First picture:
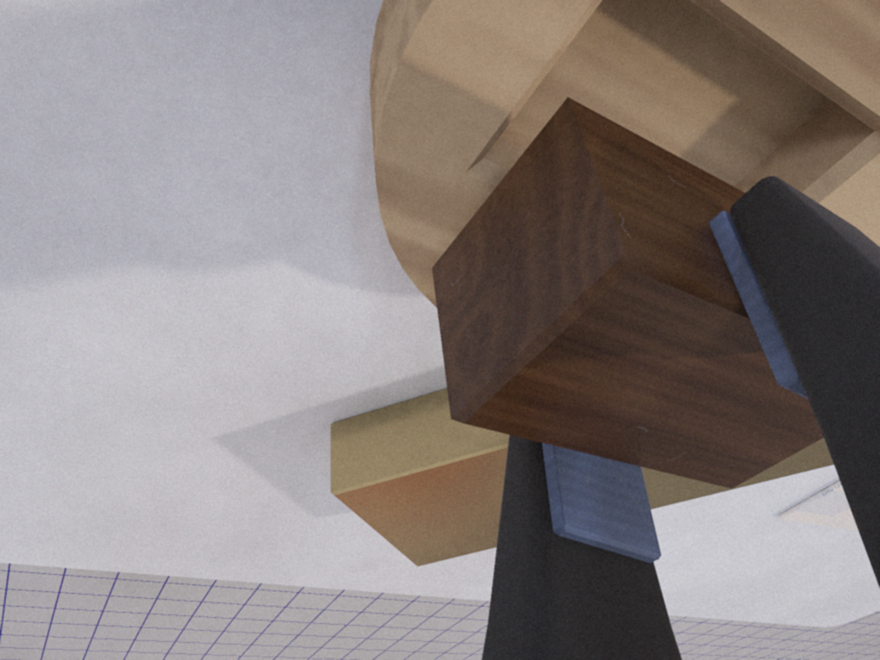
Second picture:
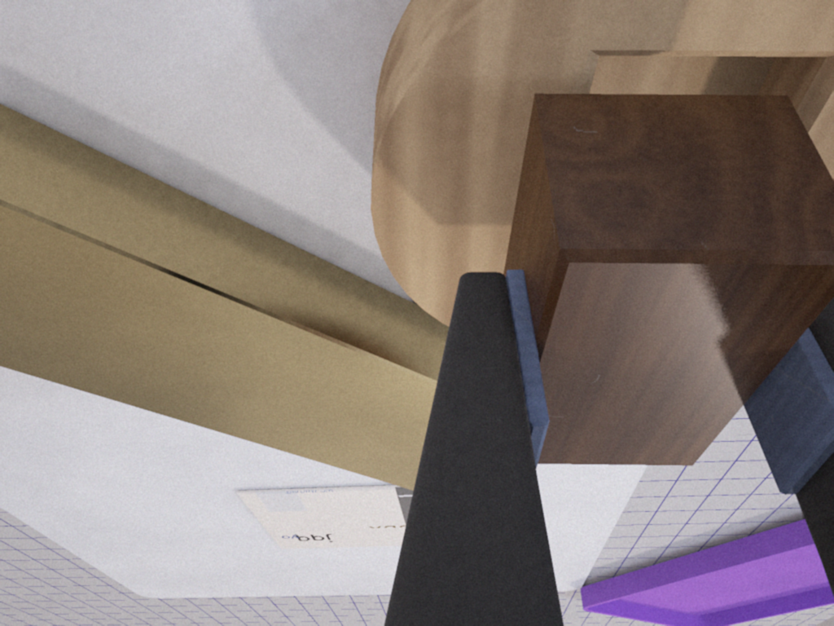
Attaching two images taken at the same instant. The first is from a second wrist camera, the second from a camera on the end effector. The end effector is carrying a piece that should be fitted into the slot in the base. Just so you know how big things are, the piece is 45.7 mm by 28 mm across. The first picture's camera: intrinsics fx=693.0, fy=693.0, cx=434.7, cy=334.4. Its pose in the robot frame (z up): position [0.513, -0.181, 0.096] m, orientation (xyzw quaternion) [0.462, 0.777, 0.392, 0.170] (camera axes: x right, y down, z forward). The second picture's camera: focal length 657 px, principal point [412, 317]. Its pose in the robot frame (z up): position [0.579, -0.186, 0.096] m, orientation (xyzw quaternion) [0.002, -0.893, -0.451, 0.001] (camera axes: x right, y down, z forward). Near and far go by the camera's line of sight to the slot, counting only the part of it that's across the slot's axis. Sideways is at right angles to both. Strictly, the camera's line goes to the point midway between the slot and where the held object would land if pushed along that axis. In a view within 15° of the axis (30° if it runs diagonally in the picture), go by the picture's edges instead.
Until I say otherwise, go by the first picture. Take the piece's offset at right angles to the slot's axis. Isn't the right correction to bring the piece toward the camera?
Yes

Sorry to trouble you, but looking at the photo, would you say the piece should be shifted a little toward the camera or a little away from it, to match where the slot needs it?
toward

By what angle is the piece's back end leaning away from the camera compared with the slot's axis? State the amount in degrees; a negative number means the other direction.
0

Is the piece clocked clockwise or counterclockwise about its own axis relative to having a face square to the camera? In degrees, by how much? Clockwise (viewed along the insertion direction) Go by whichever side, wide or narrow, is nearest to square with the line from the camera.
32 deg counterclockwise

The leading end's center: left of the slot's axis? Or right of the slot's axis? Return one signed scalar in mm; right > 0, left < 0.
-11.4

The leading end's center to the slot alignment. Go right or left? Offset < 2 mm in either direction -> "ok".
right
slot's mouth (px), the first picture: [687, 153]
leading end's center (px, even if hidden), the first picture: [631, 248]
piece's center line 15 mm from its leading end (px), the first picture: [666, 335]
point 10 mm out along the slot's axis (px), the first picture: [713, 200]
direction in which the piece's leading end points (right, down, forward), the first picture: [-0.09, -0.77, 0.63]
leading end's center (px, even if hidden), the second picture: [609, 232]
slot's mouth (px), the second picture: [659, 202]
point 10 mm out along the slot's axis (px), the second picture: [675, 250]
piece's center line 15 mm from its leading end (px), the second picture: [629, 319]
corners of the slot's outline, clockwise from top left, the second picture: [601, 64], [832, 65], [699, 296], [541, 295]
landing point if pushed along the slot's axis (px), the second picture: [597, 181]
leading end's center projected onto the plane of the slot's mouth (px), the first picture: [611, 197]
